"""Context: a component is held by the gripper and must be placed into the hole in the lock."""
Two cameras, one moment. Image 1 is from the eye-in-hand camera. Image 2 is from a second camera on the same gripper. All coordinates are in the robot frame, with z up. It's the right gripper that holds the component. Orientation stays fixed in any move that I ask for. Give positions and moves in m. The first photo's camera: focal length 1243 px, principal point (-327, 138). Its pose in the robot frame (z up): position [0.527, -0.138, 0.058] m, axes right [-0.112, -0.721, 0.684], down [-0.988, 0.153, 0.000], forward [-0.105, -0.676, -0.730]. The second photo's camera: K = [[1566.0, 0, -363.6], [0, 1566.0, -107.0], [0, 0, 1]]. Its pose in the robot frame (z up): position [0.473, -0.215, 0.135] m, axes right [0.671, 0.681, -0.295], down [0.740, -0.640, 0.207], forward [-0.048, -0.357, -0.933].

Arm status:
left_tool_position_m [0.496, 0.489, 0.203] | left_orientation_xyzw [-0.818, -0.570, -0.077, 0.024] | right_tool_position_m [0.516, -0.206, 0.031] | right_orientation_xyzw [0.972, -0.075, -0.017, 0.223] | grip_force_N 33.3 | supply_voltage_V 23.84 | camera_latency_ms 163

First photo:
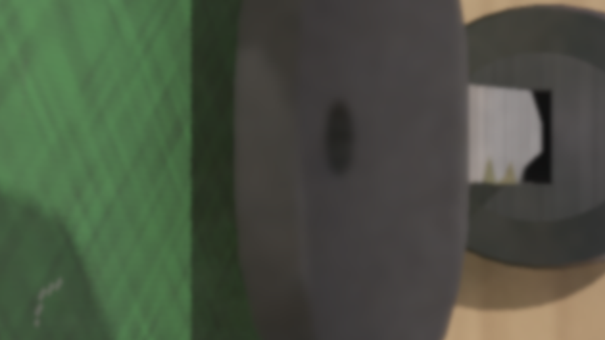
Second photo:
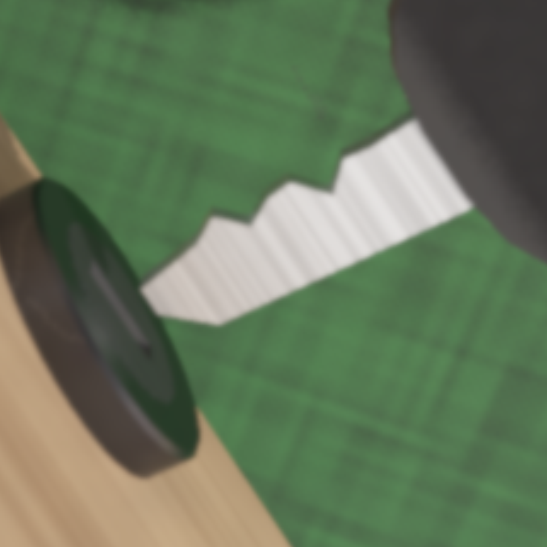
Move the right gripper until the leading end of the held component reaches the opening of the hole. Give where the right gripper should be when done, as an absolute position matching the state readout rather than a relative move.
[0.516, -0.208, 0.031]
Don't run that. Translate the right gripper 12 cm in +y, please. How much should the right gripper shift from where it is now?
[0.000, 0.120, 0.000]
